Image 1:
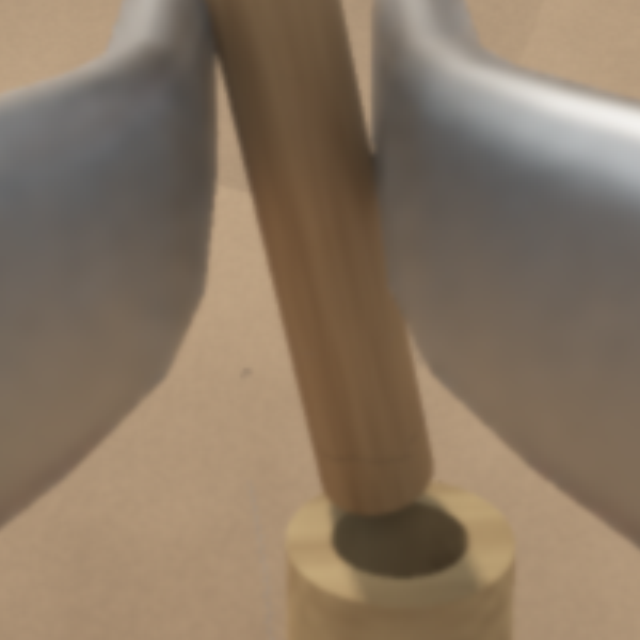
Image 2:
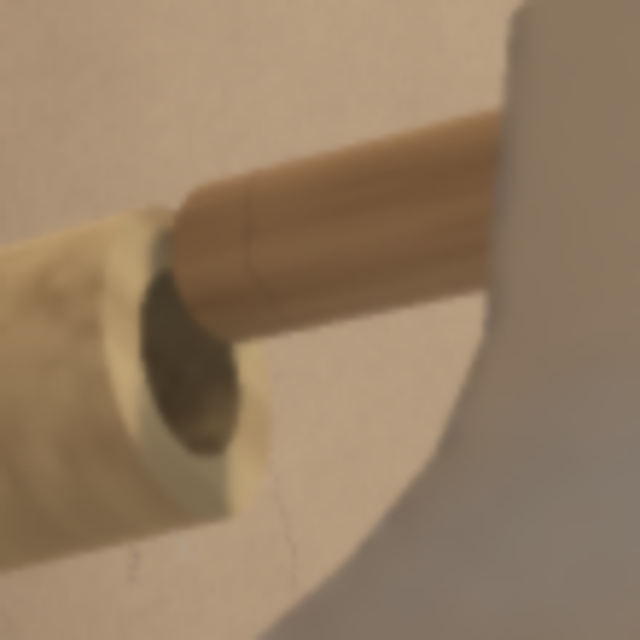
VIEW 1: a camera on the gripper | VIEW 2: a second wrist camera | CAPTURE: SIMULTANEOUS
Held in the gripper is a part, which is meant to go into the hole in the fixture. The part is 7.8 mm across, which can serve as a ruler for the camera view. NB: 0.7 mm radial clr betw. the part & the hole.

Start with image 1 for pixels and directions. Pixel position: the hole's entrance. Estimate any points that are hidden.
(399, 538)

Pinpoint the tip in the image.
(377, 472)

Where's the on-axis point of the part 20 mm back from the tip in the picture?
(324, 234)

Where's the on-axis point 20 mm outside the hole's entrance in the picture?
(400, 257)

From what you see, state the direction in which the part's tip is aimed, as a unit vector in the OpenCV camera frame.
[0.19, 0.86, 0.47]

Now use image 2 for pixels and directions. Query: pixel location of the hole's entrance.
(190, 362)

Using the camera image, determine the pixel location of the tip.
(229, 261)

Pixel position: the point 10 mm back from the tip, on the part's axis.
(389, 223)

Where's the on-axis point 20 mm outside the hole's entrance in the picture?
(578, 260)

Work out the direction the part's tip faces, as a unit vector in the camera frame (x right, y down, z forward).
[-0.79, 0.20, 0.58]

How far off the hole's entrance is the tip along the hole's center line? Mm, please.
2.2 mm

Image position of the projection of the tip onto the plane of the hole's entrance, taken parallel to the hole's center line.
(188, 273)

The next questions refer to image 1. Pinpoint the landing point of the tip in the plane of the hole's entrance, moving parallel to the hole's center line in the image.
(377, 501)

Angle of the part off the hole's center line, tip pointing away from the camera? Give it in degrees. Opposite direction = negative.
12

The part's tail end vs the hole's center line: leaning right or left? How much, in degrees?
9 degrees left

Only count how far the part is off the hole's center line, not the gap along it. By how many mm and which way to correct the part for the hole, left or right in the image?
1.5 mm right

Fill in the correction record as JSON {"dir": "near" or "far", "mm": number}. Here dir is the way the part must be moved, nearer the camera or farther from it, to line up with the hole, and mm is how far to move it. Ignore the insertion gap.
{"dir": "near", "mm": 4.3}

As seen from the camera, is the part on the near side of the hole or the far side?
far
